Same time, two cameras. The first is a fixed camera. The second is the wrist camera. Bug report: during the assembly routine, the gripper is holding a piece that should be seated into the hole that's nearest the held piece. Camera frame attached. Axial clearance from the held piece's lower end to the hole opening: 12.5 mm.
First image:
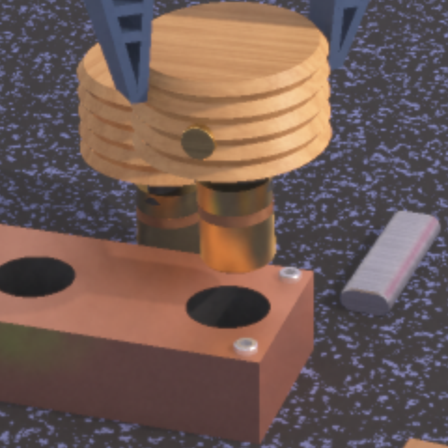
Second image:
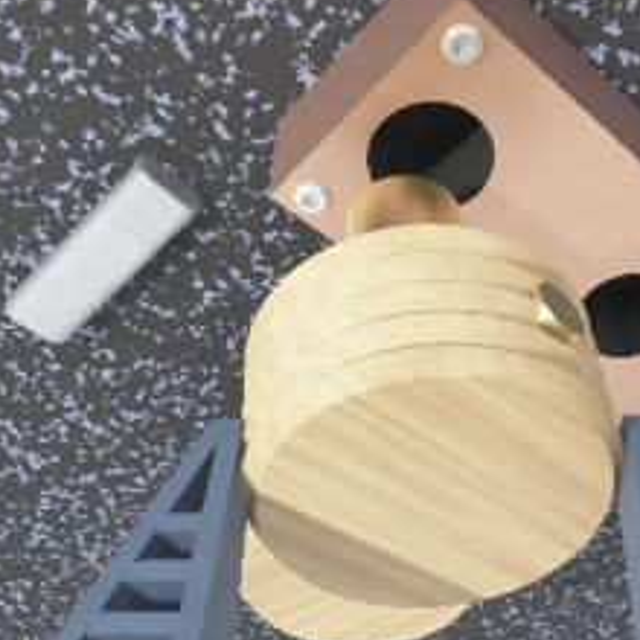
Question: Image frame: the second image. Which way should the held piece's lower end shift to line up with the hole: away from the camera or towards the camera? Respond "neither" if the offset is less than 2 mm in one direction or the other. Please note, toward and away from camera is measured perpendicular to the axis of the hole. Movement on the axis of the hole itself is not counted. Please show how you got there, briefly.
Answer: The second image: tip at (403, 222), hole at (431, 159)
The first image: tip at (238, 255), hole at (228, 306)
Let g be the gap along the axis, d the offset away from the second image's camera, and s the offset to the right in the second image
s ≈ -5.6 mm
In the second image it looks 10.5 mm out along the axis: 0.54 g + 0.84 d + 0.02 s = 10.5
In the first image it looks 14.2 mm out along the axis: 0.86 g + 0.45 d - 0.23 s = 14.2
Solving: g = 12.7 mm, d = 4.5 mm
=> Towards
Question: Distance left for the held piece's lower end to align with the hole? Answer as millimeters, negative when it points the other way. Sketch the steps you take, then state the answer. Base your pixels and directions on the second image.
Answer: Tip at (403, 222), hole at (431, 159)
Gap along the axis ≈ 12.5 mm
Pushed straight in, it lands at (402, 182)
Its miss has a component of 30.1 px left
Scale that way ≈ 5.4 px/mm
Offset = 30.1 / 5.4 = 5.6 mm
=> -5.6
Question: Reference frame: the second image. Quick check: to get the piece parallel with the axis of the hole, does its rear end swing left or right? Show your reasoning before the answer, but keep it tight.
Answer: Tip at (403, 222)
50 mm back along its center line: (427, 423)
If it were straight, that would be at (412, 424)
The difference has a component of 15.1 px right
At about 6.77 px/mm, that's 15.1 / 6.77 = 2.2 mm
Its rear end leans asin(2.2 / 50) = 3° that way, so its tip points left
=> Left
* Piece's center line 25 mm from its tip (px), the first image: (234, 176)
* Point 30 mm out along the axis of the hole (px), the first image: (227, 211)
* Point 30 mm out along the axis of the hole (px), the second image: (438, 261)
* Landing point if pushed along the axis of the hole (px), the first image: (238, 294)
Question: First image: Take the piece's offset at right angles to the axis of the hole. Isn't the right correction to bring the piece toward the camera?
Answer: Yes
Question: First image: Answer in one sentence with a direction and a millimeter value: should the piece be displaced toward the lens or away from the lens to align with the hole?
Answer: It should be displaced 6.6 mm toward the lens.
